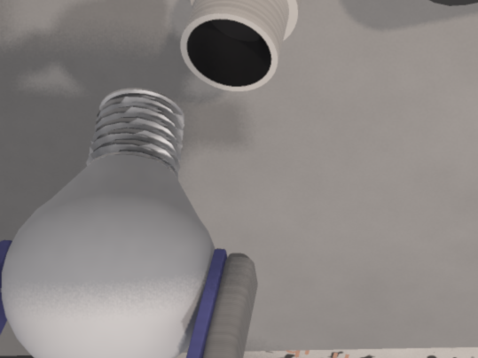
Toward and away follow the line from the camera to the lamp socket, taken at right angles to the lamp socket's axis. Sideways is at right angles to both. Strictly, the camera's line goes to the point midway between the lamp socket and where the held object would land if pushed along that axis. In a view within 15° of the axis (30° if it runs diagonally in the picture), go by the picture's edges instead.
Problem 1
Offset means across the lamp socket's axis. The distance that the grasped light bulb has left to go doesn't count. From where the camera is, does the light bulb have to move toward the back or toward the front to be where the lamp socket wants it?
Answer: front
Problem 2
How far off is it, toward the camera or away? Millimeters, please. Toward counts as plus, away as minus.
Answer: -12.4 mm
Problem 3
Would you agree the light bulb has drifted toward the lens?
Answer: No
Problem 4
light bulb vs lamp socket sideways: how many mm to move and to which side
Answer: 12.0 mm, right
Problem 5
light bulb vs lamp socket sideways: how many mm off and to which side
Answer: 12.0 mm, left
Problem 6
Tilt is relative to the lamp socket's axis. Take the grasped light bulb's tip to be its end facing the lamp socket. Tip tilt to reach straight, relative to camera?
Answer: 5.8° away from the camera.
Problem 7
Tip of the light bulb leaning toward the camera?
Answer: Yes
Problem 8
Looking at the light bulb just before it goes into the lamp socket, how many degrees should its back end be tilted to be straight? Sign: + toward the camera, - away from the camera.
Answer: +5.8°
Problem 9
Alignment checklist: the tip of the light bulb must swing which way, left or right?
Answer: right
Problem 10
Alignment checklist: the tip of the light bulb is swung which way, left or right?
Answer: left
